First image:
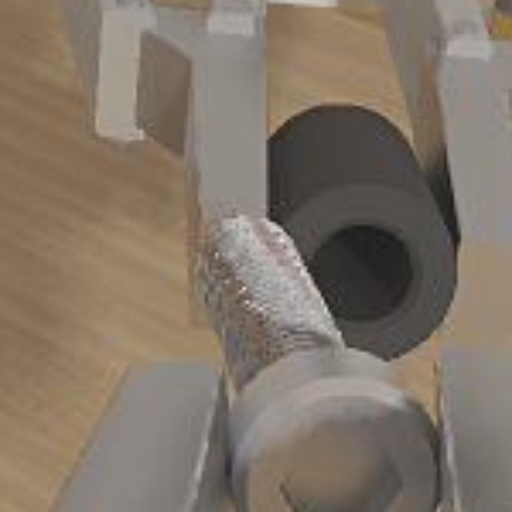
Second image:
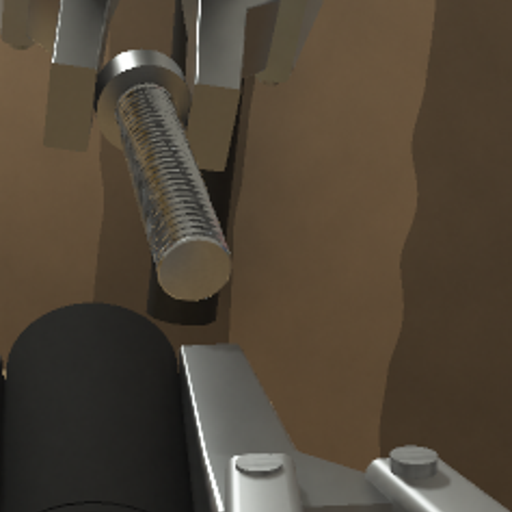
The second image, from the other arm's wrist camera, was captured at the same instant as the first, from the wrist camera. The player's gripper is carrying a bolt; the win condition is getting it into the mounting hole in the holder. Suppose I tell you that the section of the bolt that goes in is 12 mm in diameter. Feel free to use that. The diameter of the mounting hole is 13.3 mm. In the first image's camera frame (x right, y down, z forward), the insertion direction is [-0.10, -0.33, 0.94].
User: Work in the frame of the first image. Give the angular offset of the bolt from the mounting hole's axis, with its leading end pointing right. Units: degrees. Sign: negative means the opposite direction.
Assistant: -6

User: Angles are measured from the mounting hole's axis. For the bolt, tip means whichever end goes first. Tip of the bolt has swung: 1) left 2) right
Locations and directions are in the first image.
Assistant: 1

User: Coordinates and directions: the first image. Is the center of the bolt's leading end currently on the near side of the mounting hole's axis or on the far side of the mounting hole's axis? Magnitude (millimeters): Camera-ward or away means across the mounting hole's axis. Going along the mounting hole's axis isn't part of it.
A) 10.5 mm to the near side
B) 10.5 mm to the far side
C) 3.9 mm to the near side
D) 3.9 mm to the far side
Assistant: A

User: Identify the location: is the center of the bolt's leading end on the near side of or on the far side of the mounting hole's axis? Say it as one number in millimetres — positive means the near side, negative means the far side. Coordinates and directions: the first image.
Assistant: 10.5

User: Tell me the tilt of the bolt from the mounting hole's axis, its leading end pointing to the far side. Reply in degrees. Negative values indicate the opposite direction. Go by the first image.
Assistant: 1

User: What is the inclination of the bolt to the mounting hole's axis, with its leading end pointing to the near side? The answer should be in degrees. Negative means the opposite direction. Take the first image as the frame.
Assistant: -1

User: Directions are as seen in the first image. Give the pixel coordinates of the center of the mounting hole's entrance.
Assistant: (362, 277)

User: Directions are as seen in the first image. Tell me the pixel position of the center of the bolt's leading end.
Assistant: (244, 262)

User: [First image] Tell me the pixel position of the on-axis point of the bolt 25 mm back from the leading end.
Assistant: (275, 332)

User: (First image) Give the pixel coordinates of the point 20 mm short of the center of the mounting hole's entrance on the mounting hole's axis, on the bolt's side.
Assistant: (377, 334)

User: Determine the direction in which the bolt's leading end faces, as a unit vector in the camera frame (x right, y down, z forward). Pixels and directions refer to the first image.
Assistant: [-0.20, -0.30, 0.93]

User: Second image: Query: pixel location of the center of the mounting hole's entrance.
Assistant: (92, 373)

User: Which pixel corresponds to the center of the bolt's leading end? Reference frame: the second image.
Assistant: (195, 270)

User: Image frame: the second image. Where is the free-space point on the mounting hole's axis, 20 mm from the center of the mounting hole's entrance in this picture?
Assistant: (91, 298)

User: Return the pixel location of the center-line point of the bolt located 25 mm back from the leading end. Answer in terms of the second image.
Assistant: (169, 189)

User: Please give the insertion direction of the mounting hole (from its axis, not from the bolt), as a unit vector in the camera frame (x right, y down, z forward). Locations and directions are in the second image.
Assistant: [0.02, 0.53, -0.85]

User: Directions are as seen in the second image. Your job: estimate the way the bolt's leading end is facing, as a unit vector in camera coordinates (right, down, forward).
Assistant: [0.11, 0.56, -0.82]

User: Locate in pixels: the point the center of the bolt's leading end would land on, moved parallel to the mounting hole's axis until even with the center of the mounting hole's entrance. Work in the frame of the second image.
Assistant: (204, 331)

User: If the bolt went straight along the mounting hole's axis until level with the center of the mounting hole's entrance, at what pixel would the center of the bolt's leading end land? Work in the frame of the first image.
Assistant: (241, 219)
